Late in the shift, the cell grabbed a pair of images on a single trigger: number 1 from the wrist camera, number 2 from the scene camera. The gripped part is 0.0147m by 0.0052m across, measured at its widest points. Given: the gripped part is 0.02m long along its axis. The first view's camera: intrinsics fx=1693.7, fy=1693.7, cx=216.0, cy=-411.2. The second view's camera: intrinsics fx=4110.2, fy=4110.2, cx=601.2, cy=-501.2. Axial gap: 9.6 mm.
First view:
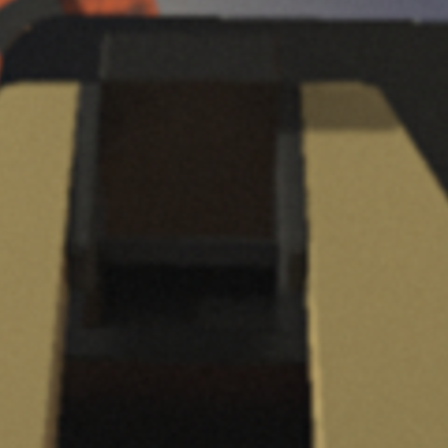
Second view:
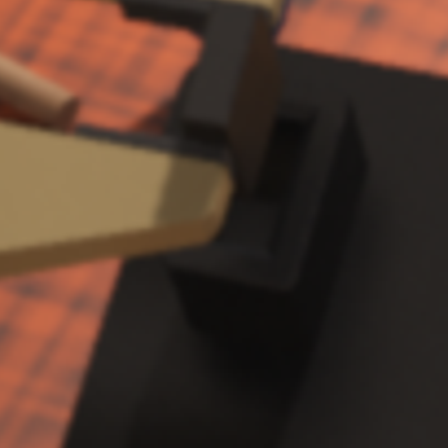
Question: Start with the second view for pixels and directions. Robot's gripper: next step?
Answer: It's lined up and straight, so slide it straight in.
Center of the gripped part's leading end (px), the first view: [188, 215]
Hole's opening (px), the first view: [189, 285]
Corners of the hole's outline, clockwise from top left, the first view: [105, 252], [277, 256], [277, 319], [99, 315]
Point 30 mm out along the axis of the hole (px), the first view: [186, 54]
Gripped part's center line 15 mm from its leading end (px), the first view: [190, 97]
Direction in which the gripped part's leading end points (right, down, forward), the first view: [-0.02, 0.86, 0.51]
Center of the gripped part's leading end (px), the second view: [245, 137]
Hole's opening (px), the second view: [256, 174]
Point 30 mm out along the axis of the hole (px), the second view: [217, 55]
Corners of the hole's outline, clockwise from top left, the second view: [248, 104], [304, 115], [264, 245], [208, 234]
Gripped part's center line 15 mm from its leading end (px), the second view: [226, 79]
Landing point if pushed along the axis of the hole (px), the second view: [257, 174]
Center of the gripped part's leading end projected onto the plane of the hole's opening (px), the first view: [189, 284]
